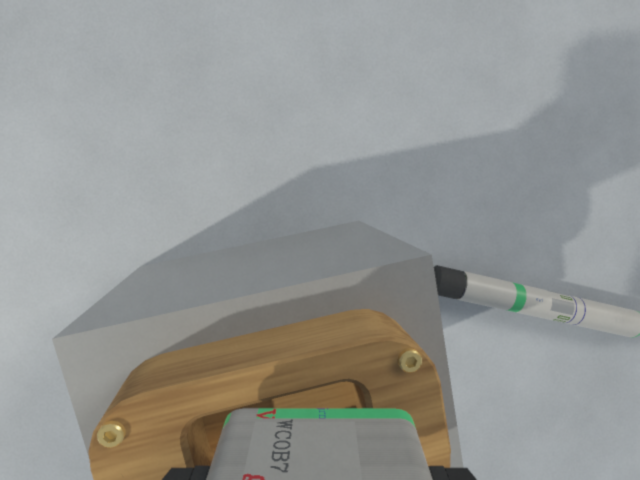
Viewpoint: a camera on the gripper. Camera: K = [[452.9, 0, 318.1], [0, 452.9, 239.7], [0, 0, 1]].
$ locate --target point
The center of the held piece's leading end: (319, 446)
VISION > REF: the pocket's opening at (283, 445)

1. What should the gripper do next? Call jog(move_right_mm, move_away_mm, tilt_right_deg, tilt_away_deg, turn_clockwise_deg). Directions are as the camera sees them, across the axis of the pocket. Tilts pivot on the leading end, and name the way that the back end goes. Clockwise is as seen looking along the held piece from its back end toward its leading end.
jog(-6.1, 2.5, 9, -4, -11)
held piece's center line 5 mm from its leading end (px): (319, 468)
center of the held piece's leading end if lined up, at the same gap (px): (285, 467)
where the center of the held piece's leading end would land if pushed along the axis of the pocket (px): (314, 425)
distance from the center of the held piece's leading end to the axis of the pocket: 6.6 mm
